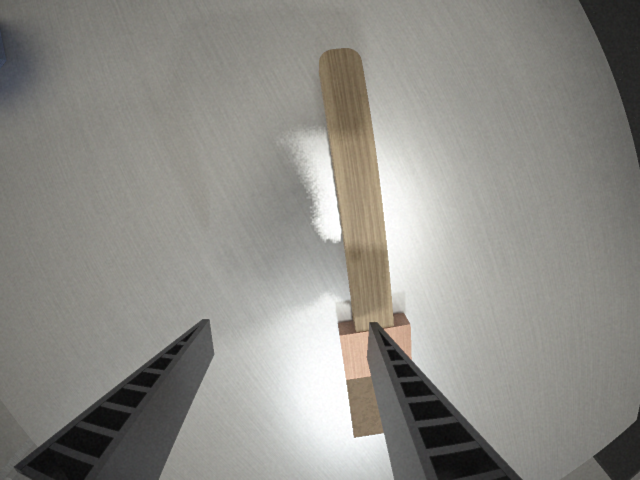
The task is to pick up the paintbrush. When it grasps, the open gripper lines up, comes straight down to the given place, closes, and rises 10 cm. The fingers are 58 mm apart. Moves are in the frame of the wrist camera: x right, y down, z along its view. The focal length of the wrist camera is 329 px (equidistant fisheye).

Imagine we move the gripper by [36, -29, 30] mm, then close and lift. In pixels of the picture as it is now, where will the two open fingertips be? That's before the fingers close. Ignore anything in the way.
[309, 255] and [435, 255]

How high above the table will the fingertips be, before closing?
7 mm

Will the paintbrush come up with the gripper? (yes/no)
yes

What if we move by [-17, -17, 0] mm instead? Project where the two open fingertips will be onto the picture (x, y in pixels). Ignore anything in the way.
[169, 290] and [321, 294]

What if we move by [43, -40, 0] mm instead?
[326, 228] and [477, 230]

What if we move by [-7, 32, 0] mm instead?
[201, 410] and [345, 417]
